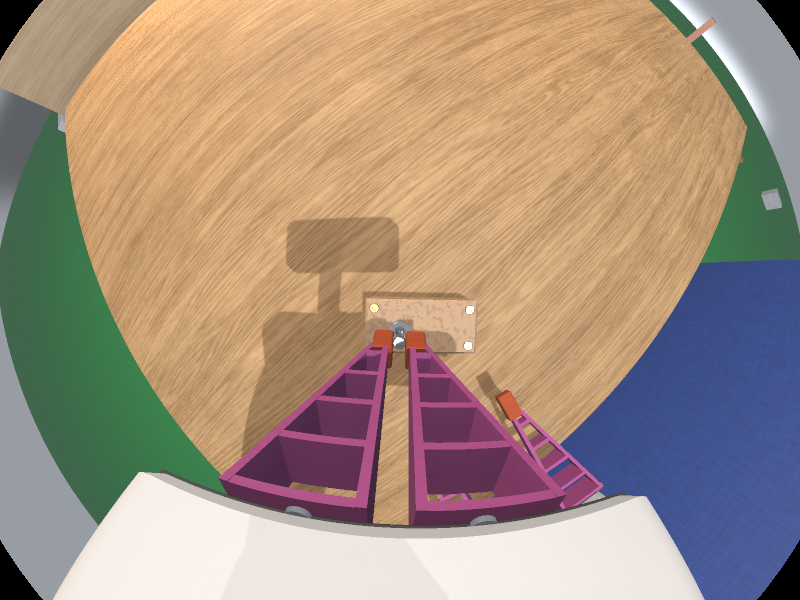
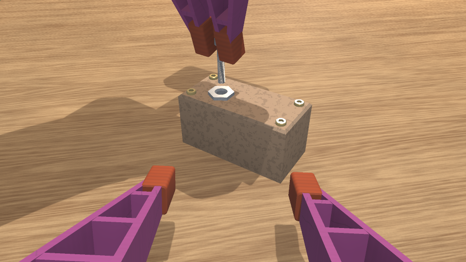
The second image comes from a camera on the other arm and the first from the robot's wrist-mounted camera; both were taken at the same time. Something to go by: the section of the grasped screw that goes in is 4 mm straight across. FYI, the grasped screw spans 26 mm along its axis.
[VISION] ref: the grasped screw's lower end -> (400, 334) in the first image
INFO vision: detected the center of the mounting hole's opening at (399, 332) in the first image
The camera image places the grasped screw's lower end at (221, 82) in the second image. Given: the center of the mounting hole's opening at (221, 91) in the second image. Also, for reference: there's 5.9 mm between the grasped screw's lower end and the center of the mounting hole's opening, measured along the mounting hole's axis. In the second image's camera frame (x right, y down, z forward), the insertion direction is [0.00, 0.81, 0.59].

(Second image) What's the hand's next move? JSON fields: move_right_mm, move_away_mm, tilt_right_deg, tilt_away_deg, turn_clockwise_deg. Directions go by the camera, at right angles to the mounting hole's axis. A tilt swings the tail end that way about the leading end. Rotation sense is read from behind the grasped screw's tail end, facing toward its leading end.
{"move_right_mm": -0.4, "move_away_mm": 0.2, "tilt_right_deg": 0, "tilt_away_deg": 0, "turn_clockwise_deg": 0}
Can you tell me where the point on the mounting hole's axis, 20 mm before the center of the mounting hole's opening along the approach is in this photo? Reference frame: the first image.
(399, 338)
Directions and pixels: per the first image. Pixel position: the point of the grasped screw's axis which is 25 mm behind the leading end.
(399, 343)
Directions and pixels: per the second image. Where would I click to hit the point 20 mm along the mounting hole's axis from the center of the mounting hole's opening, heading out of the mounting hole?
(220, 58)
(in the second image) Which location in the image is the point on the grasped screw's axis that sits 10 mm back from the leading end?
(221, 65)
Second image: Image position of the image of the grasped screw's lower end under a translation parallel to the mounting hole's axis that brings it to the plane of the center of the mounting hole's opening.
(221, 91)
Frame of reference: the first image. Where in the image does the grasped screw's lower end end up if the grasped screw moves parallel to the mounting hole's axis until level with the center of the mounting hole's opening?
(400, 332)
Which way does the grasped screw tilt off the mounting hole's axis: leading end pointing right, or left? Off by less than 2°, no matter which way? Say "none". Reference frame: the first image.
none
